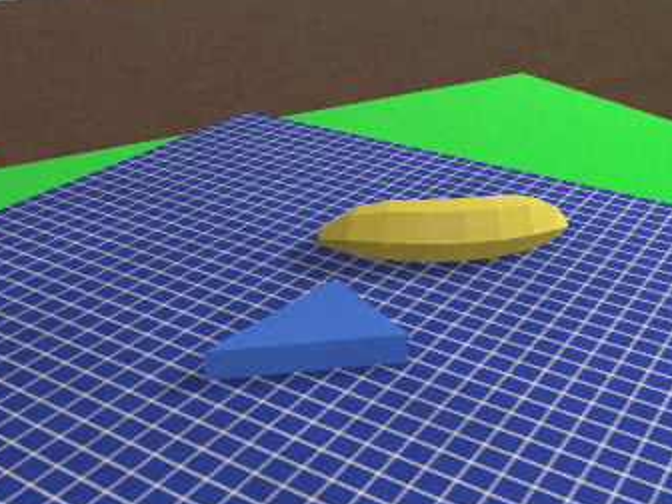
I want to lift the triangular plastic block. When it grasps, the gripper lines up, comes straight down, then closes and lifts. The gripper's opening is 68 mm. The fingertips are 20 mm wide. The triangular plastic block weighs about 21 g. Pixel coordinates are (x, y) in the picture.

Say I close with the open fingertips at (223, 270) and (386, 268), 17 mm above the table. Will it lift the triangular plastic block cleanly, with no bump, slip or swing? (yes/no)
no
